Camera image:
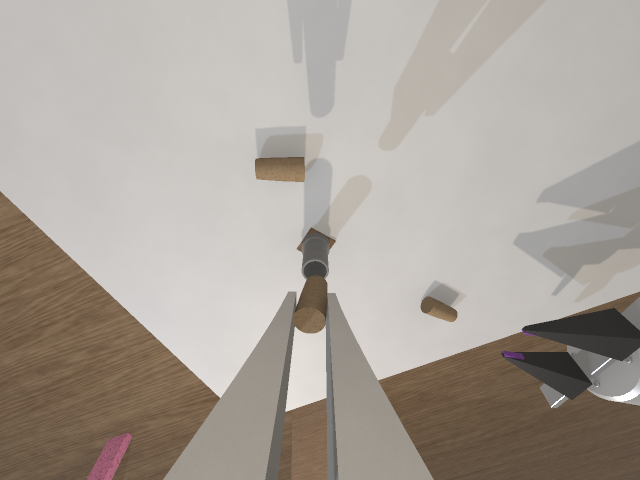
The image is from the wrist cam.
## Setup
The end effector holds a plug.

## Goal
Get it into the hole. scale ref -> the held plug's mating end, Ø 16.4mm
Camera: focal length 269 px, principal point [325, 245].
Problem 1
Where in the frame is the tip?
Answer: [316, 285]
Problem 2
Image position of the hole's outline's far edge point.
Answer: [315, 281]
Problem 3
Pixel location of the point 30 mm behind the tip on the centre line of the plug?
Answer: [310, 316]
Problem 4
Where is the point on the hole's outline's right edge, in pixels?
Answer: [326, 271]
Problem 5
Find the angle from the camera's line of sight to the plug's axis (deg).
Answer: 34°
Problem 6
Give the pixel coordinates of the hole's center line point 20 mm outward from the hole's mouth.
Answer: [314, 287]
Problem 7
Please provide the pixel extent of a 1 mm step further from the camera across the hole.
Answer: 1.2
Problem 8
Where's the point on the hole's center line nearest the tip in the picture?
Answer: [314, 290]
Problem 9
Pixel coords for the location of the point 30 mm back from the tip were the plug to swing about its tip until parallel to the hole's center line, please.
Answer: [316, 317]
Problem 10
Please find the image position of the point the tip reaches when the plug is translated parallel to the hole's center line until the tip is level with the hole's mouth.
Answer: [316, 266]
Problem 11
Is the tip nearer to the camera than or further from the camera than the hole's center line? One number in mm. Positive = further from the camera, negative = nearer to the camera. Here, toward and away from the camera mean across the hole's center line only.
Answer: -4
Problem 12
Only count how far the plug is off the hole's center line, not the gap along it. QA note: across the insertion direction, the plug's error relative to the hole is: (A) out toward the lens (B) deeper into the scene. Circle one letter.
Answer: A
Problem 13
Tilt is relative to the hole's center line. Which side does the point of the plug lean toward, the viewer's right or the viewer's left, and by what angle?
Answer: The viewer's right, 6°
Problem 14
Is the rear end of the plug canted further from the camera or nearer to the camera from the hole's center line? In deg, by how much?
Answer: nearer, 1°
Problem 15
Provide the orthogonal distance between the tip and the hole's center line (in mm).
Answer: 5 mm
